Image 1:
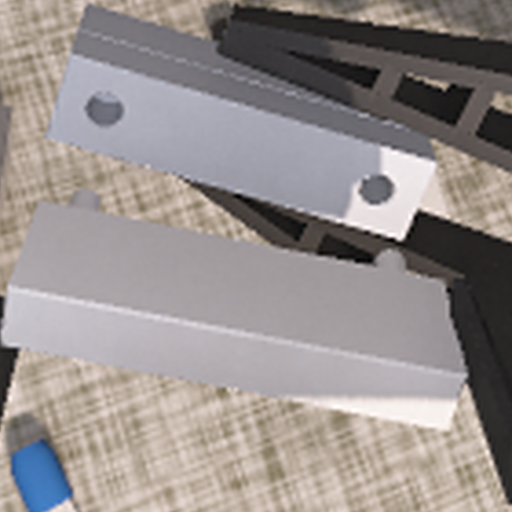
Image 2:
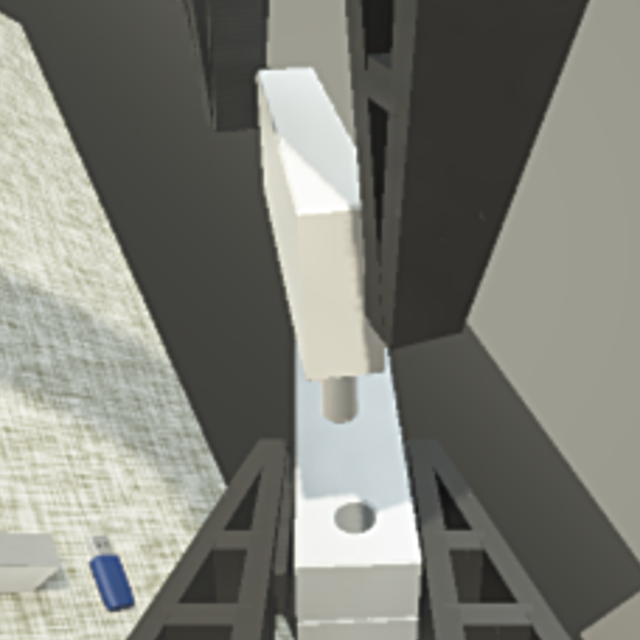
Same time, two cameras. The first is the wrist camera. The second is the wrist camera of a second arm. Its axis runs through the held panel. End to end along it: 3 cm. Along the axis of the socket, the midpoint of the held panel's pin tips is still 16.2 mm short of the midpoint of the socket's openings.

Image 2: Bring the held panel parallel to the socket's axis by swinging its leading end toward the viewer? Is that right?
no
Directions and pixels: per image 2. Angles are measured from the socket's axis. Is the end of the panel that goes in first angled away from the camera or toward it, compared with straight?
toward
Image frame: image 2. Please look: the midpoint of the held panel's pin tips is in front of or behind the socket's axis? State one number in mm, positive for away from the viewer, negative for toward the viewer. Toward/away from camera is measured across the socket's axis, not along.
-1
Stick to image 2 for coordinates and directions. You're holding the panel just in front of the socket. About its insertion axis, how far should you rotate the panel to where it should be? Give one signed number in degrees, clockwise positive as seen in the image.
+7°
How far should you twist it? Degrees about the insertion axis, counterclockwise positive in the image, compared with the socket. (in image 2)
-7
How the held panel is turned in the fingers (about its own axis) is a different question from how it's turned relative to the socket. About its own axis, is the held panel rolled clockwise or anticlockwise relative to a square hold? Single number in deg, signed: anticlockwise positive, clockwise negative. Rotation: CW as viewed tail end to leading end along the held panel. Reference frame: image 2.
-14
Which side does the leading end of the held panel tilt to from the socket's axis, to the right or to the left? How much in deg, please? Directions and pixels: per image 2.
right, 1°
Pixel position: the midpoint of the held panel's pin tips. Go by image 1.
(238, 230)
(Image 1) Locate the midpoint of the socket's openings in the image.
(242, 151)
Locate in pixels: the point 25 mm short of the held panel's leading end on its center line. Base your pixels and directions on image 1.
(233, 337)
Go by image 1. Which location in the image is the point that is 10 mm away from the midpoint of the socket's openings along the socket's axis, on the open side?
(243, 182)
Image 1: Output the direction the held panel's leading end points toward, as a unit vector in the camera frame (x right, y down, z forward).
[0.04, -0.38, 0.92]
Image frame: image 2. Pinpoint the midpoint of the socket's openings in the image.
(346, 404)
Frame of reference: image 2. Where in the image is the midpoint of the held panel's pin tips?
(315, 319)
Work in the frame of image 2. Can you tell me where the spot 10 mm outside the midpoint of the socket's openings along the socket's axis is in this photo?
(346, 351)
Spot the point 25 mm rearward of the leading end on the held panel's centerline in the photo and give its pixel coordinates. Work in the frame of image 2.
(308, 156)
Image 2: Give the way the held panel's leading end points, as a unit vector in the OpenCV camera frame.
[0.02, 0.90, 0.44]
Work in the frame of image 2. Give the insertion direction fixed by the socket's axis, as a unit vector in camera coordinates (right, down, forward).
[-0.01, 0.88, 0.47]
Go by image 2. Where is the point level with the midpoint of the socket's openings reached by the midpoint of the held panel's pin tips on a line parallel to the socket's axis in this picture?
(316, 407)
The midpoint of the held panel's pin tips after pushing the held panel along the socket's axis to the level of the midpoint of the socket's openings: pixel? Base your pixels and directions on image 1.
(236, 176)
